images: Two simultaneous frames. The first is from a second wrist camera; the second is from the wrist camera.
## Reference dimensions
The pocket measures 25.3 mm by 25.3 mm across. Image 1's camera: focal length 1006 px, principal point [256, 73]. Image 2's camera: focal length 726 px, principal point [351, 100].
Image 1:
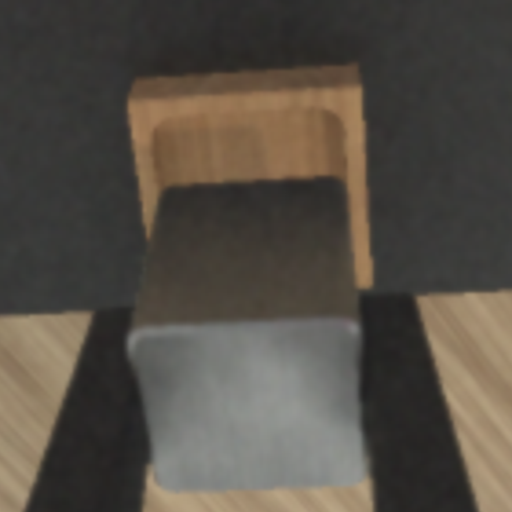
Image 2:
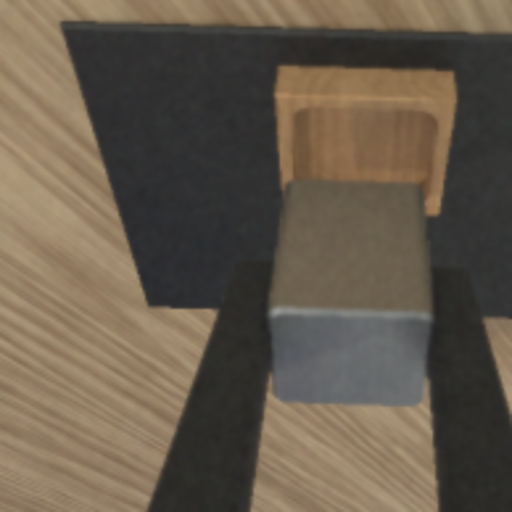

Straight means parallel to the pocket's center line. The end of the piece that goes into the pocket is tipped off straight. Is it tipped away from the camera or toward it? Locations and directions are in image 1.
toward
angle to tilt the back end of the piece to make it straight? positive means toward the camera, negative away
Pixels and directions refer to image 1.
+5°
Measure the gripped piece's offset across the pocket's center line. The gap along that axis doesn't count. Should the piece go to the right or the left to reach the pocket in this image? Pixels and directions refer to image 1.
The left
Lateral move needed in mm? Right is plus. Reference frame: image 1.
-1.3 mm
